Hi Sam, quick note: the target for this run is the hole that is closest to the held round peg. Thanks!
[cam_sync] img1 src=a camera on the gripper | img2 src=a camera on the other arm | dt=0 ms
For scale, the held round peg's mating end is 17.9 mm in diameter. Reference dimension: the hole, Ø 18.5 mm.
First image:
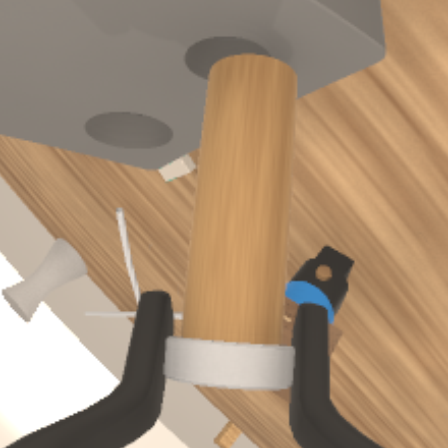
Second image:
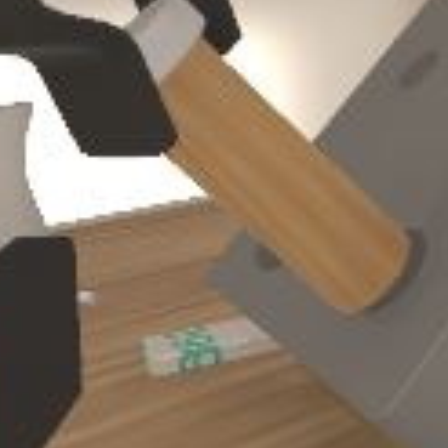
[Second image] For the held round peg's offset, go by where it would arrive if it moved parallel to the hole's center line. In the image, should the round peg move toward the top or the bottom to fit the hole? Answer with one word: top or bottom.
top
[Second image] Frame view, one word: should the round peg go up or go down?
up
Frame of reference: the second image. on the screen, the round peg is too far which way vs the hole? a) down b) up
a
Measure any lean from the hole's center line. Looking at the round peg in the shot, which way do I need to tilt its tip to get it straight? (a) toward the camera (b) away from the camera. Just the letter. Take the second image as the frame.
b
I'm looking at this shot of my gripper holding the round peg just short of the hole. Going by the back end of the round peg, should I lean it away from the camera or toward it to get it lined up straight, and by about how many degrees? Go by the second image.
Toward the camera, 2°
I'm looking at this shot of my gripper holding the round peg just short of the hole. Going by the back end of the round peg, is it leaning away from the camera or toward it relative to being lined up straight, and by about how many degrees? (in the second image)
Away from the camera, 2°
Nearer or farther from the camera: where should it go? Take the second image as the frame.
farther
